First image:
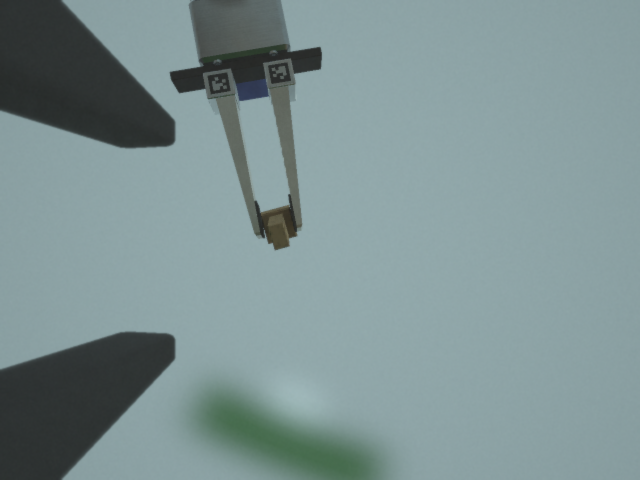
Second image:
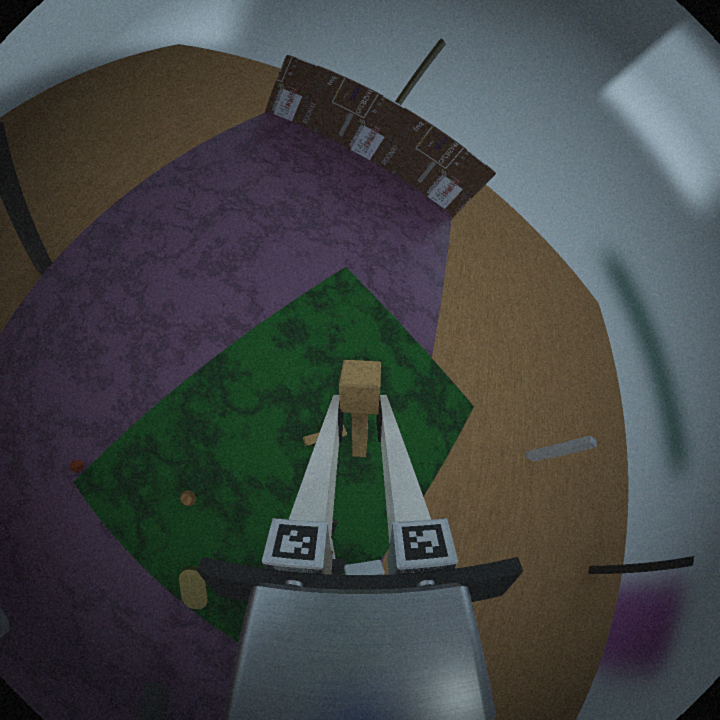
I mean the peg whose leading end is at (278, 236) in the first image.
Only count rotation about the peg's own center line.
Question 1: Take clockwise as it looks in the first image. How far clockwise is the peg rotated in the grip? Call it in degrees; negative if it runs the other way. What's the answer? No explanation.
-5
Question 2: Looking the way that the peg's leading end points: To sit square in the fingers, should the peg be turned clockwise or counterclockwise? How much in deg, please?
5° counterclockwise
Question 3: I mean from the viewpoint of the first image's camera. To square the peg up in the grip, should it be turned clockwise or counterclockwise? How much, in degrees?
5° clockwise
